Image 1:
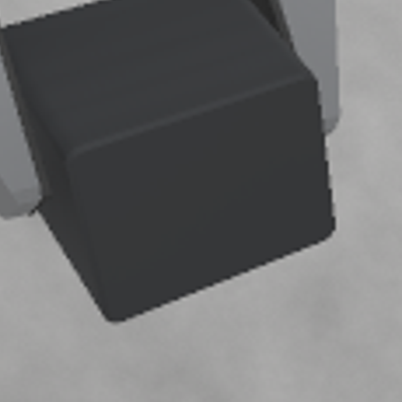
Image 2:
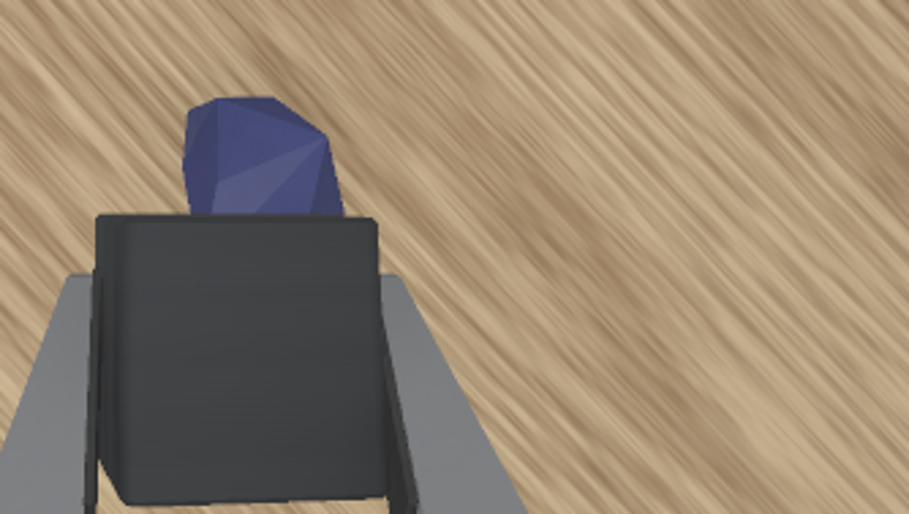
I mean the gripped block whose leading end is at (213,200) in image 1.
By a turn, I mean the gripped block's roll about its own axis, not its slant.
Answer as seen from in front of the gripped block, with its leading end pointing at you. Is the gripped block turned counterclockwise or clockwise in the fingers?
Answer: counterclockwise
